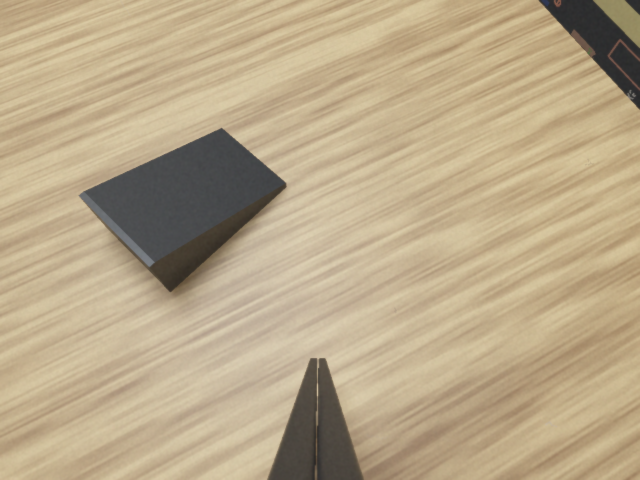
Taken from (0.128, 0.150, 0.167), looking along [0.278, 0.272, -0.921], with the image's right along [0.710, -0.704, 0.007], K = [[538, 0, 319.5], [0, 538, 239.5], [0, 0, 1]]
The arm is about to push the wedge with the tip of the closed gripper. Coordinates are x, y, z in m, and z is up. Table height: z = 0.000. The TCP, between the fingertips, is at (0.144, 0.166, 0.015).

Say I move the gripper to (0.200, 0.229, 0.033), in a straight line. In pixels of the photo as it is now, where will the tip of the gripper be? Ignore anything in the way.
(305, 88)

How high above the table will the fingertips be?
0.033 m

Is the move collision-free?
Yes.
